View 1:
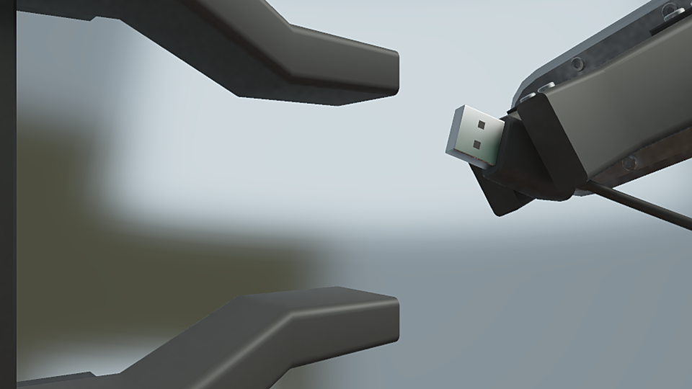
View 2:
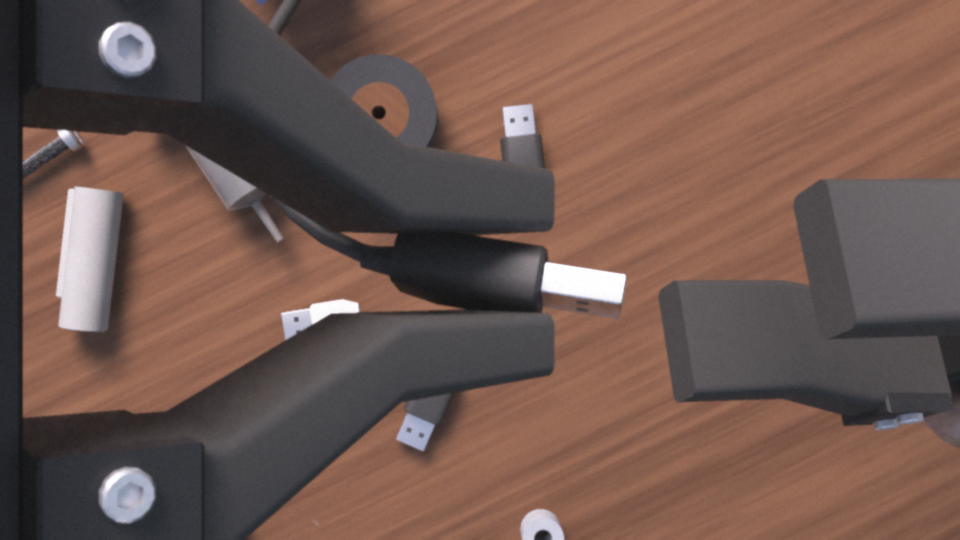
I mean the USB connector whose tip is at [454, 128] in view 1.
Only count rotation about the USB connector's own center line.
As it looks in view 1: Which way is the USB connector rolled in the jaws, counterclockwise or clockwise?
Clockwise
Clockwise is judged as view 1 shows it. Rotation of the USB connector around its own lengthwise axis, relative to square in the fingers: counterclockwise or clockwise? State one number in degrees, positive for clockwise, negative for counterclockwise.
+14
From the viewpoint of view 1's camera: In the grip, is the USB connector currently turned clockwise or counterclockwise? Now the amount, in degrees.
Clockwise, 14 deg
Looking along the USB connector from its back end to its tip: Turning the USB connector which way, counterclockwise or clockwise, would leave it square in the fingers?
Clockwise
